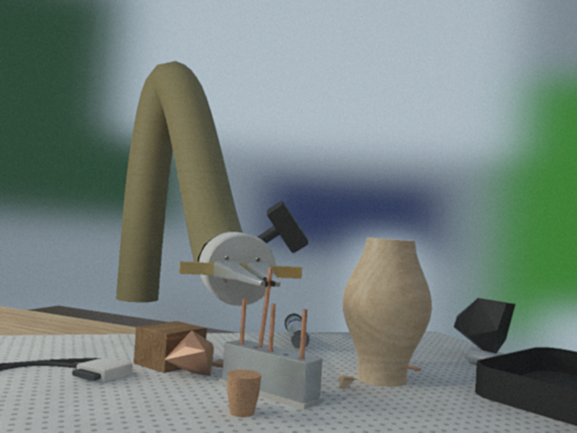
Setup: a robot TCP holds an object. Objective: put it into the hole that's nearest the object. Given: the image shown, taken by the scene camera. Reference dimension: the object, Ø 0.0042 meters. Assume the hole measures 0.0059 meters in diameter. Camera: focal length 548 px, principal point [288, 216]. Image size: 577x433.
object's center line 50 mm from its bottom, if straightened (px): [264, 289]
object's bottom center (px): [260, 347]
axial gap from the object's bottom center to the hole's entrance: 0.02 cm
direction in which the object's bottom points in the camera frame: [-0.14, 0.99, 0.04]
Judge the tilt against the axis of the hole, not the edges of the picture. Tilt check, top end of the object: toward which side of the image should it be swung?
Left
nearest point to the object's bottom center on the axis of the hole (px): [255, 347]
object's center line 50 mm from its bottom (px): [268, 290]
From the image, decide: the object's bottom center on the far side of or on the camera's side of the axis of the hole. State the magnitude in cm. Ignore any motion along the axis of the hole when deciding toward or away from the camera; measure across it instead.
Hard to tell from this view: probably between 1.30 cm to the camera's side and 0.30 cm to the far side. A closer look or another angle would help.
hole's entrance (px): [255, 347]
